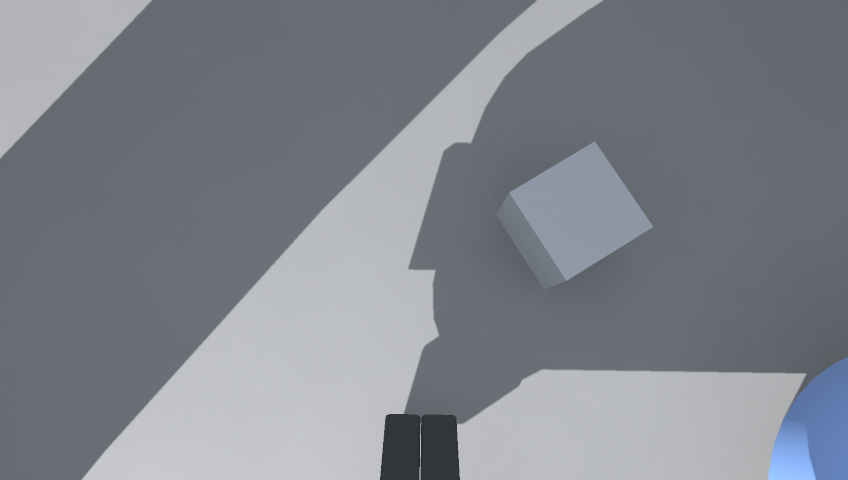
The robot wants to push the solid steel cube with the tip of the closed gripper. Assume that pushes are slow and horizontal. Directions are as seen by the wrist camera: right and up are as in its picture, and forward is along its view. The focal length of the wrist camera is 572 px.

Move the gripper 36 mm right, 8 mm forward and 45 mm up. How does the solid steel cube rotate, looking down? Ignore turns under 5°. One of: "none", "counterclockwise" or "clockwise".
counterclockwise

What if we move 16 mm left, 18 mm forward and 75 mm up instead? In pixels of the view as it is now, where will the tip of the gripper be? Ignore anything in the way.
(362, 128)

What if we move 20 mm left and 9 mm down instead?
(336, 468)

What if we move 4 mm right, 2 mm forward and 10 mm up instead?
(435, 386)
